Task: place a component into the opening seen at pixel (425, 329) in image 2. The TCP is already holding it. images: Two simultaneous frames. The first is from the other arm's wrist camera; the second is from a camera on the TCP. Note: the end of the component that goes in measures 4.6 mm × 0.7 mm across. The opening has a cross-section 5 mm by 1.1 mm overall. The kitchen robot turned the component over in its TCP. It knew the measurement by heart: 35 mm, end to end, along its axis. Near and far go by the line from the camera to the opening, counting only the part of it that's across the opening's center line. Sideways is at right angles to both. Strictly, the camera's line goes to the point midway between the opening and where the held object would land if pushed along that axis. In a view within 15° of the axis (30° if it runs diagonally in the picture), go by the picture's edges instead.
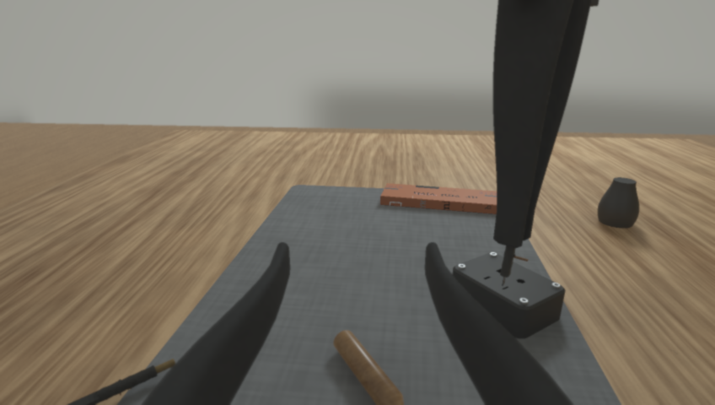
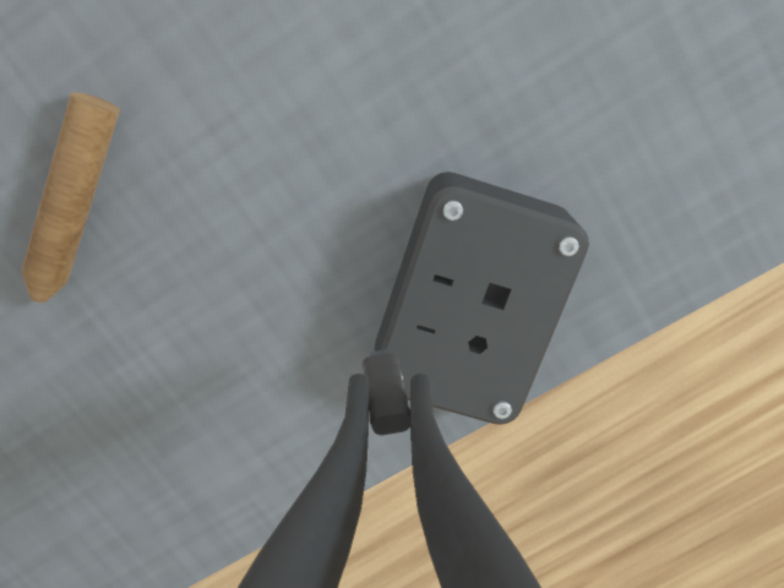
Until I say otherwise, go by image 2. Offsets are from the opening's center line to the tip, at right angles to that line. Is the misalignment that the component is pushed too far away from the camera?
Yes
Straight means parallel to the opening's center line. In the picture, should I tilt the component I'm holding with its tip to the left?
No
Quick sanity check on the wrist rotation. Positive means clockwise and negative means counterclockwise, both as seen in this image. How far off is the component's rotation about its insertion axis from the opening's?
-25°
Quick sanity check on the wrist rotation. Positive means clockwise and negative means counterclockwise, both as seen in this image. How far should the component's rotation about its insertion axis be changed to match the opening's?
25°
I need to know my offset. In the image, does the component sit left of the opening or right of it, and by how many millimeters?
Left of it, 12.0 mm
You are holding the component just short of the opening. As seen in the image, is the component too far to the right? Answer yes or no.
No
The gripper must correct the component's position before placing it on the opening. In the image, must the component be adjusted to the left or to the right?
To the right
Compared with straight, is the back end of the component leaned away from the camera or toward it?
Away from the camera
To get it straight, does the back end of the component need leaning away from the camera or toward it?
Toward the camera
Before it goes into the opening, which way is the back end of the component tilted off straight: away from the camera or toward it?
The back end is tilted 2° away from the camera.
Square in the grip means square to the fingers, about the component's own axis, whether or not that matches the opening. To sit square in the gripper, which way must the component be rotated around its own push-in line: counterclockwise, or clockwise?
It must be rotated clockwise, by 8 degrees.
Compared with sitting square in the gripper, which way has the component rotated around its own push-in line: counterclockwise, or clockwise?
It has rotated counterclockwise, by 8 degrees.
